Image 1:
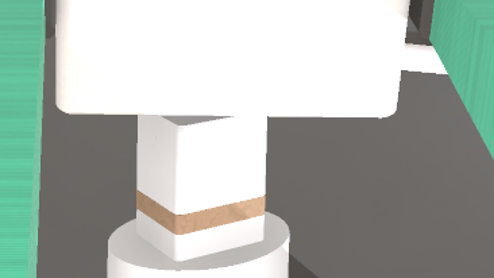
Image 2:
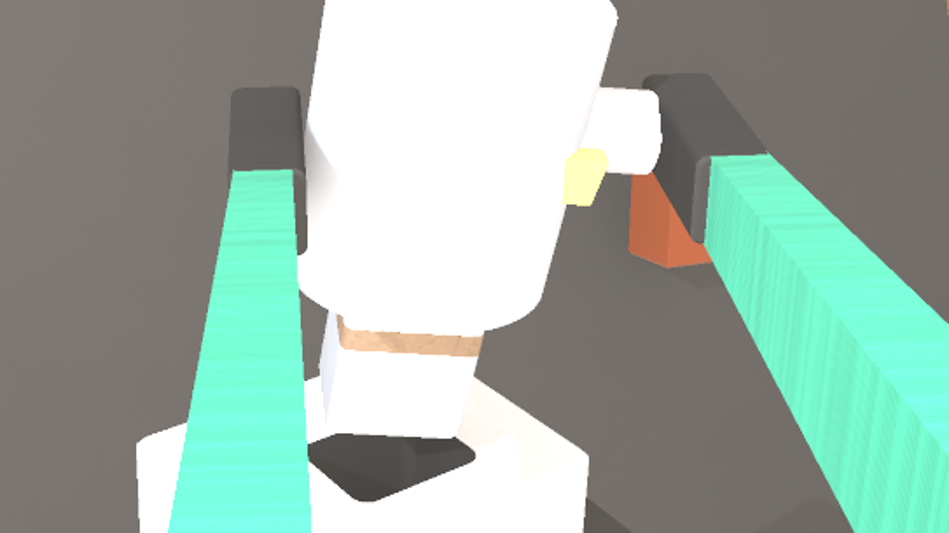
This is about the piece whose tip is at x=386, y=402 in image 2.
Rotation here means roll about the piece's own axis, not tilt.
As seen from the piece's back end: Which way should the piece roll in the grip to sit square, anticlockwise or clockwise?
Clockwise
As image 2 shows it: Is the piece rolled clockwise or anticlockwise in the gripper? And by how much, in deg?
Anticlockwise, 2.1 deg
